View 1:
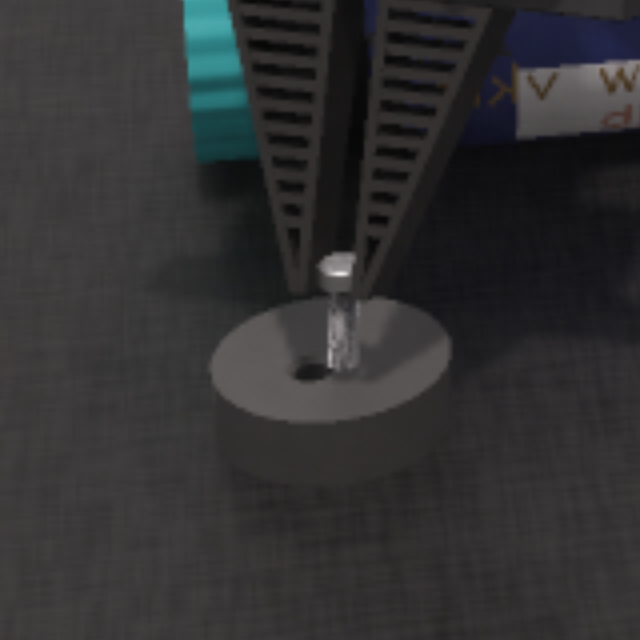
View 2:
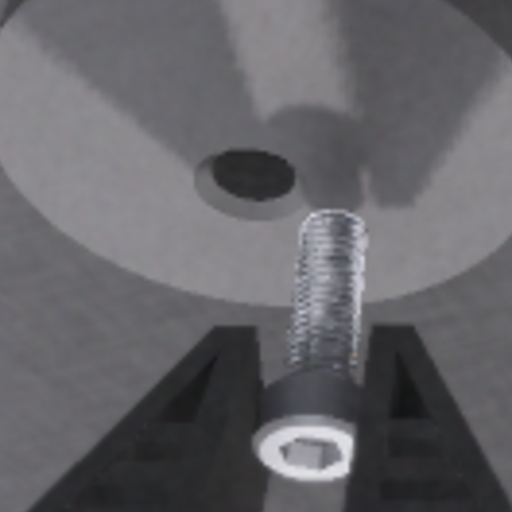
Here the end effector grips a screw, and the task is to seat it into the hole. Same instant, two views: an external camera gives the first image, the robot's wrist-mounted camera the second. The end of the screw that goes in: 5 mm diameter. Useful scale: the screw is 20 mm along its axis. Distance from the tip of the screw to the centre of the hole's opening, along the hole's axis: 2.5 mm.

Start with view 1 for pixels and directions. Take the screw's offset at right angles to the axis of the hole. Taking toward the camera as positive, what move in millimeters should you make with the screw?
-4 mm
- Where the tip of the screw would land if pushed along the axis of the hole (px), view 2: (337, 202)
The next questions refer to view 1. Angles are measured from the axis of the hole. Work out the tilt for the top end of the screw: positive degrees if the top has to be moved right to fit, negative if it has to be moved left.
-2.2°
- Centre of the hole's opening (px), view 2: (251, 186)
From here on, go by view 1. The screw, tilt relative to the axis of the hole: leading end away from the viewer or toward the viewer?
Toward
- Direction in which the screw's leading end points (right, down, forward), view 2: [-0.05, -0.74, 0.67]
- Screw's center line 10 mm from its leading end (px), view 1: (342, 313)
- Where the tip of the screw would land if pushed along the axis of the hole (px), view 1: (344, 377)
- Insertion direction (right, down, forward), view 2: [-0.02, -0.78, 0.63]
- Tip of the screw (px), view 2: (334, 228)
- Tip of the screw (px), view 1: (343, 364)
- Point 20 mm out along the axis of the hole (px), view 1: (305, 268)
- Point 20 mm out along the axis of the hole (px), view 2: (212, 418)
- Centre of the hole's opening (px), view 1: (312, 368)
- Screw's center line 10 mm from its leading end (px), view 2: (323, 334)
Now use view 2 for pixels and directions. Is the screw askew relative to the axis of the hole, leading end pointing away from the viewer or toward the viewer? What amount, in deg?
3.5 degrees away
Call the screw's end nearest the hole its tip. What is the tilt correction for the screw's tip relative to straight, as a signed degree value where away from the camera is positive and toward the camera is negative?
-3.5°
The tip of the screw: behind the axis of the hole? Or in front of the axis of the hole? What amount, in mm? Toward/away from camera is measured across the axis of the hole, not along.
1 mm behind
